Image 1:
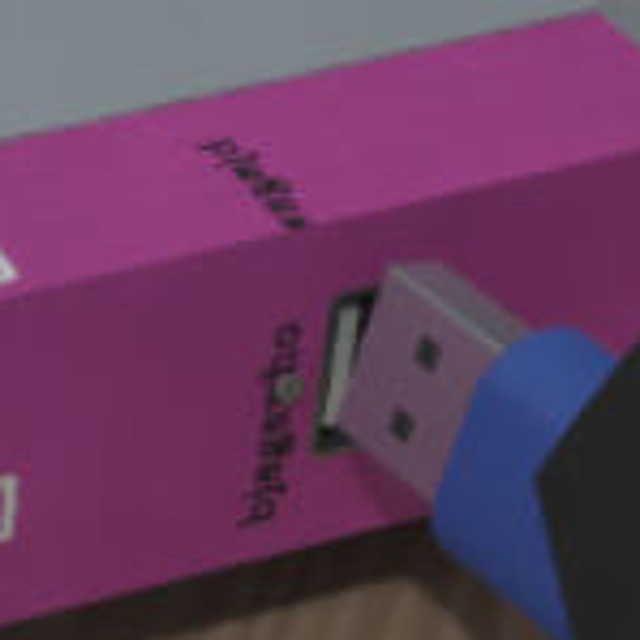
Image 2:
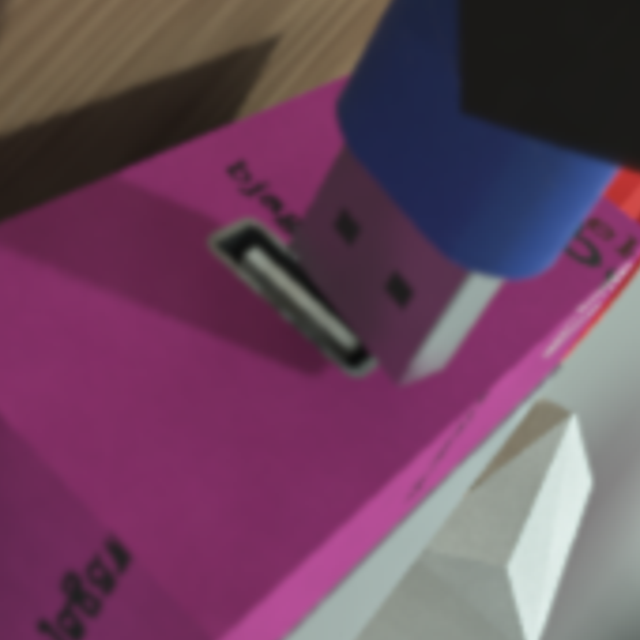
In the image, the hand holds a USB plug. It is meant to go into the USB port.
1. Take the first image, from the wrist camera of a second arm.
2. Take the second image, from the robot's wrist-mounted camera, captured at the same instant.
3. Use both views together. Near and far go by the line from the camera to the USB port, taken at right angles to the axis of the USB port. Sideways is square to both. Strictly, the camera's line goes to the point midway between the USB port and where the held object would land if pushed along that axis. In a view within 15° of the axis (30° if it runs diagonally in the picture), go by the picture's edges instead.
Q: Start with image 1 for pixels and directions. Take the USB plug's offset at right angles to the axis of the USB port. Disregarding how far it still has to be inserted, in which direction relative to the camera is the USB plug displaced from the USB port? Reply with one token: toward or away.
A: toward
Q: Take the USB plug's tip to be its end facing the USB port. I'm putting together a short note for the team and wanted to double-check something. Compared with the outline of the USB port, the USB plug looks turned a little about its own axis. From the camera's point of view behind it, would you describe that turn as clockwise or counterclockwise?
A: Clockwise
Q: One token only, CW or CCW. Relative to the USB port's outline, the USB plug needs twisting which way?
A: CCW
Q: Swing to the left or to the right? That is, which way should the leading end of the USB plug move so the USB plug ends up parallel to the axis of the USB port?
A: Right
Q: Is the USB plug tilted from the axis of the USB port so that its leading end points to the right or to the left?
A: Left
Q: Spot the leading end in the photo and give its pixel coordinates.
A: (384, 342)
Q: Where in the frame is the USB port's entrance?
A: (359, 369)
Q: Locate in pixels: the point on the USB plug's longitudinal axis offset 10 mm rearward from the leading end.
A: (485, 420)
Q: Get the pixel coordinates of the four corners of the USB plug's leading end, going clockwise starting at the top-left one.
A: (386, 263), (438, 258), (381, 417), (330, 424)
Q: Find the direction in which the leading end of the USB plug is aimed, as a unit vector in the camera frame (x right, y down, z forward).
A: [-0.46, -0.55, 0.70]
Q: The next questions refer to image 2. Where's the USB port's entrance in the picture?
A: (300, 294)
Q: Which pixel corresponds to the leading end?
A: (362, 307)
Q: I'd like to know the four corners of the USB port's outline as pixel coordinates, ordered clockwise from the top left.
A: (212, 244), (252, 222), (389, 344), (353, 372)
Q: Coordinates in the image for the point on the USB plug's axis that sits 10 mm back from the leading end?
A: (425, 203)
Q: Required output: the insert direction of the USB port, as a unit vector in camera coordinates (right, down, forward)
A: [-0.41, 0.80, 0.44]
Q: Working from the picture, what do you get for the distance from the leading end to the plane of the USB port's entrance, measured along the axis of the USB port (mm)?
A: 2.4 mm
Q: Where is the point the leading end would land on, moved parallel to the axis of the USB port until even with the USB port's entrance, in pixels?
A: (345, 332)
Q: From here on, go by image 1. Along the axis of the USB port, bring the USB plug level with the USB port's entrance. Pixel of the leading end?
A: (364, 322)
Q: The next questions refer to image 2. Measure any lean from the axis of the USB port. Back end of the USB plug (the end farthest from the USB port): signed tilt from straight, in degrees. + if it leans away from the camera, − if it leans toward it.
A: -8°
